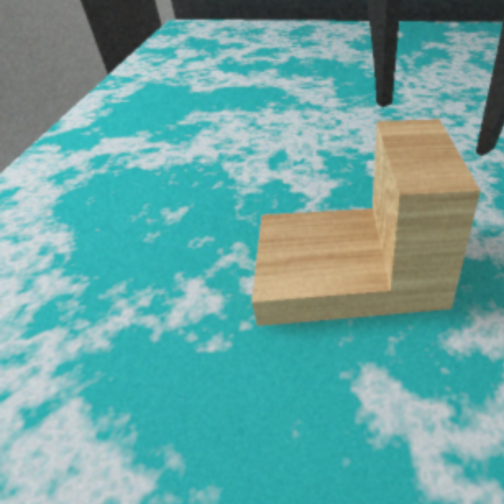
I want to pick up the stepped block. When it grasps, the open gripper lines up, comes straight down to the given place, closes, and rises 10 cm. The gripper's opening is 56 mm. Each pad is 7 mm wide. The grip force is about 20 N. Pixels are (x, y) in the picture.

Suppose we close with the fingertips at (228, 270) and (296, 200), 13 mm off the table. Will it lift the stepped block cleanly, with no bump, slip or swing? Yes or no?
No
